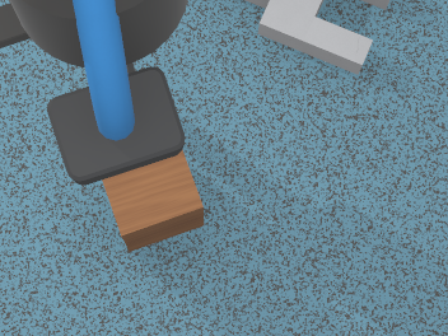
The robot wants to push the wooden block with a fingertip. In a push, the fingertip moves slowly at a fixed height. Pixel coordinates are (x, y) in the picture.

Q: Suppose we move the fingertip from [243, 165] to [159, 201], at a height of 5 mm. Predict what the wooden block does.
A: It slides along with almost no turn.
